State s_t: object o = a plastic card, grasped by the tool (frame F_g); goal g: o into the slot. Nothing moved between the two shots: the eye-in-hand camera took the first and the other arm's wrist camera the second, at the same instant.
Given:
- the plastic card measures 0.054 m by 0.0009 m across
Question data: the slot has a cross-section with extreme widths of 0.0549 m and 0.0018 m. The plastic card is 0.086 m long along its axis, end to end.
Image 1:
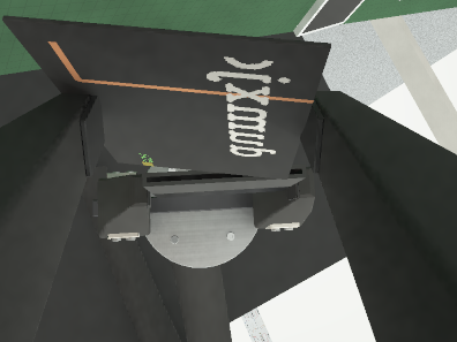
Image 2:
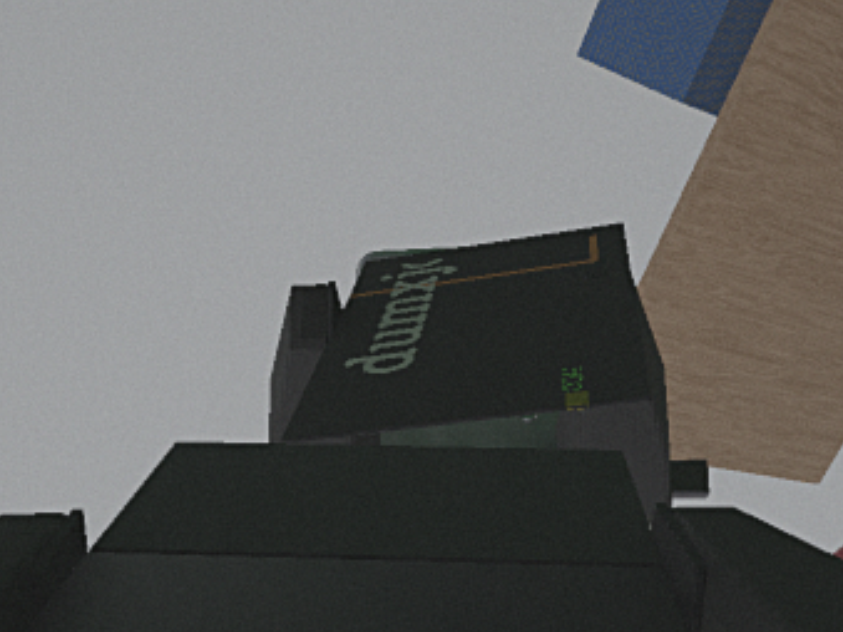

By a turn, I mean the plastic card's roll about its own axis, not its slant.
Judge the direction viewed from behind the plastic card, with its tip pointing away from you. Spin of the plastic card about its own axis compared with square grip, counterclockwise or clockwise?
Clockwise
